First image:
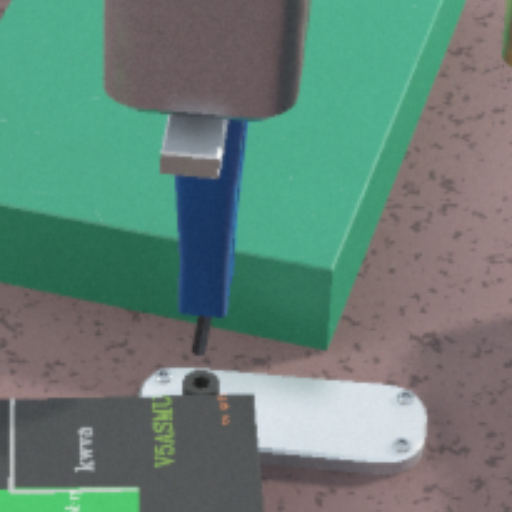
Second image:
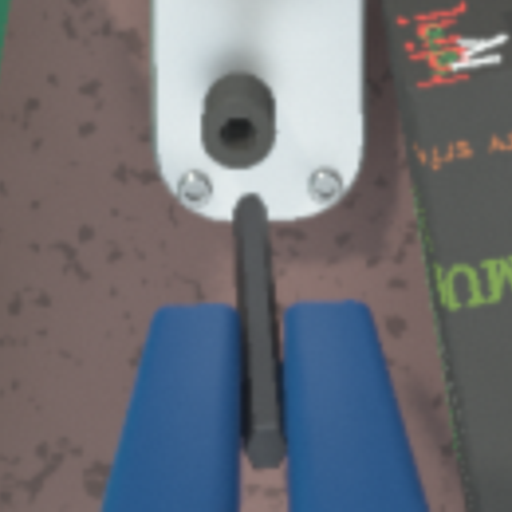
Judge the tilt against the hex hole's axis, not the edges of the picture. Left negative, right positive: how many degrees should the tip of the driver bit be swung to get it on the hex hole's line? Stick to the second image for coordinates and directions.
2°
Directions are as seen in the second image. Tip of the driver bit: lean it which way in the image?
Right
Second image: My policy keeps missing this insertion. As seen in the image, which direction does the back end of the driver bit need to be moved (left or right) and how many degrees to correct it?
Left, 2 degrees
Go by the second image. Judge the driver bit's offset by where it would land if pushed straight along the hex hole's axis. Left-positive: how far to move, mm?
1 mm
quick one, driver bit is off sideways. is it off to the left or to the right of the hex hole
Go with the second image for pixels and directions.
to the right
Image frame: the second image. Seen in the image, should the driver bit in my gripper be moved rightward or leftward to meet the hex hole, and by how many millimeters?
Leftward, 1 mm
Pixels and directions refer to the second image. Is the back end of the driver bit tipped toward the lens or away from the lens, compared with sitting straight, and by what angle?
Toward the lens, 7°
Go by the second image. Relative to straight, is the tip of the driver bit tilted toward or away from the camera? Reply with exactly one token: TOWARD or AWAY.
AWAY
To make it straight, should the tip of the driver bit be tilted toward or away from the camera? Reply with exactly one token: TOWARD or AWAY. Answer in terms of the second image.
TOWARD
